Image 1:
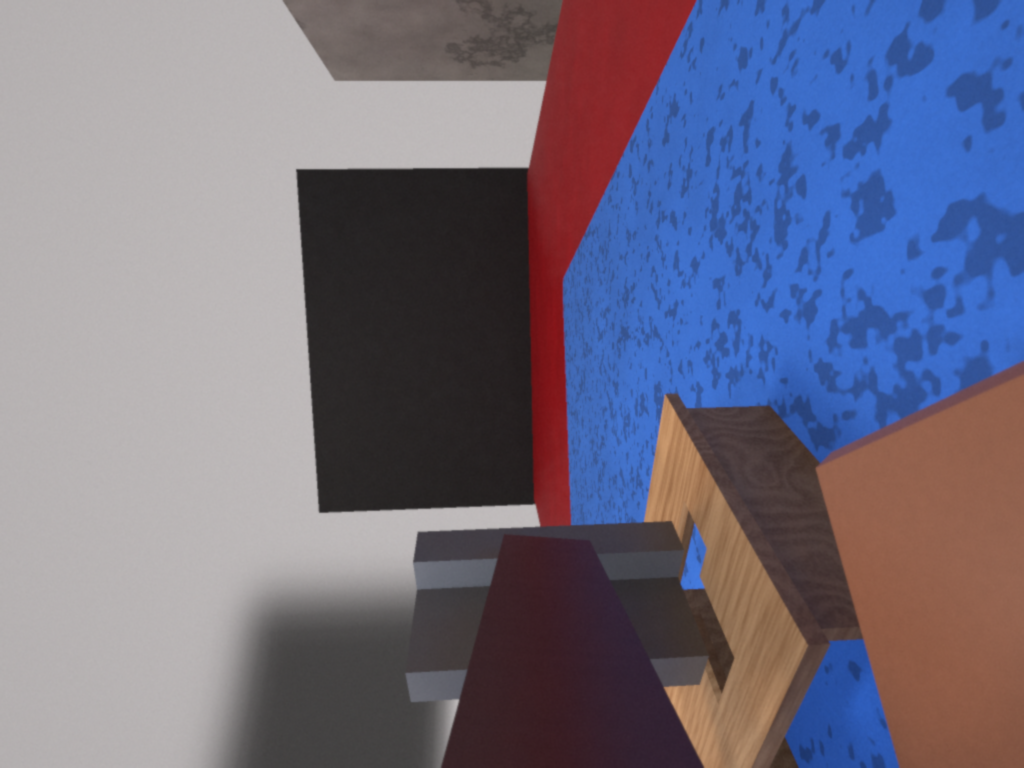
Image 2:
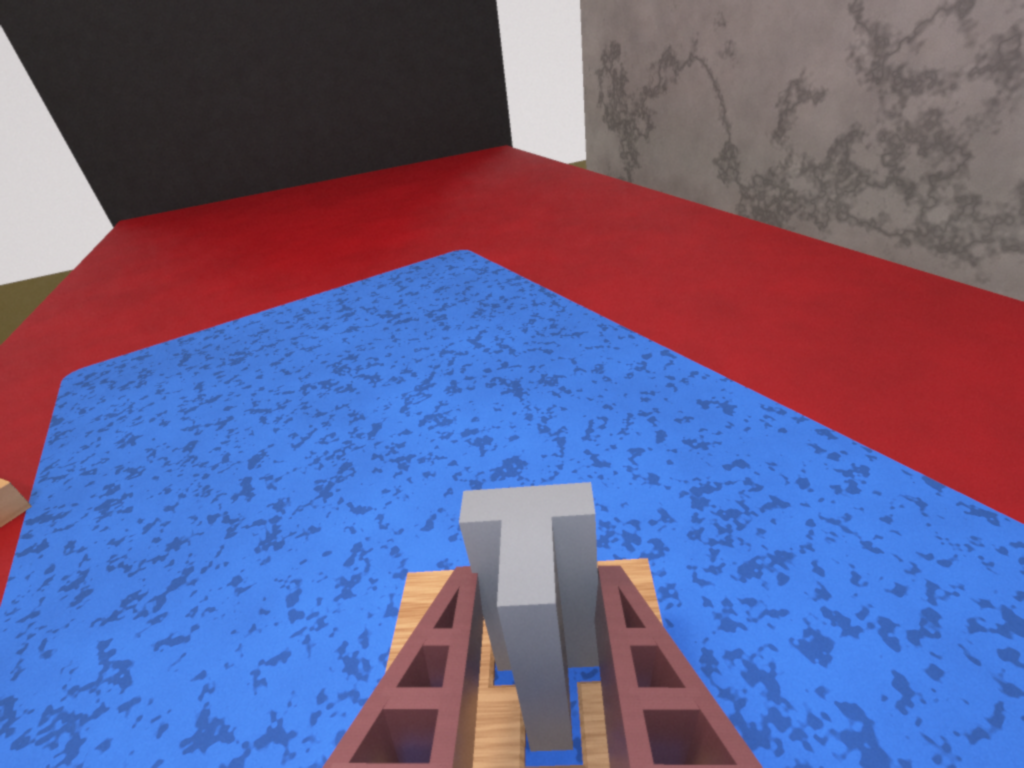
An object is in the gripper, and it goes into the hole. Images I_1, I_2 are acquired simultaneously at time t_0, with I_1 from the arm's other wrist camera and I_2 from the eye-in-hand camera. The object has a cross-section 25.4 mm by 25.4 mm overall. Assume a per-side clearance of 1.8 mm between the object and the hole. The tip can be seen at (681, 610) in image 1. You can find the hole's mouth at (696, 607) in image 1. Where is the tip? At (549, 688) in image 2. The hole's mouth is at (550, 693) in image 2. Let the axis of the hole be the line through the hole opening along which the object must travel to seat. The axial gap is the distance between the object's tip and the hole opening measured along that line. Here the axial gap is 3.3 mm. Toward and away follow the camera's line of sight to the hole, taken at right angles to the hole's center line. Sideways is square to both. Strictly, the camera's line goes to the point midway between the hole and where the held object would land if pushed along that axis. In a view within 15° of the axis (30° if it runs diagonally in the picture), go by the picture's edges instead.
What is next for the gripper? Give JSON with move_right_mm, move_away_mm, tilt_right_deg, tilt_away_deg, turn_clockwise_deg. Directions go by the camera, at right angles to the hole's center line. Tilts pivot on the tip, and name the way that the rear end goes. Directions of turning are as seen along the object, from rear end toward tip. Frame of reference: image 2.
{"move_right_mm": 0.1, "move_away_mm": 0.5, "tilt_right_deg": 0, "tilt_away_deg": 0, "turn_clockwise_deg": 0}
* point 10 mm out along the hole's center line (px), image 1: (649, 609)
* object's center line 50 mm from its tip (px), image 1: (439, 622)
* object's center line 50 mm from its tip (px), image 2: (529, 555)
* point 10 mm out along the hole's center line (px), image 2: (547, 672)
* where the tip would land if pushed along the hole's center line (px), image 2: (550, 695)
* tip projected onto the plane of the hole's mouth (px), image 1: (697, 609)
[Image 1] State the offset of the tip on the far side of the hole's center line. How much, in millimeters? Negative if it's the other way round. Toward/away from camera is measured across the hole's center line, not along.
-0.2
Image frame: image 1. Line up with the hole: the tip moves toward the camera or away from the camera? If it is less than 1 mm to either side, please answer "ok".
ok
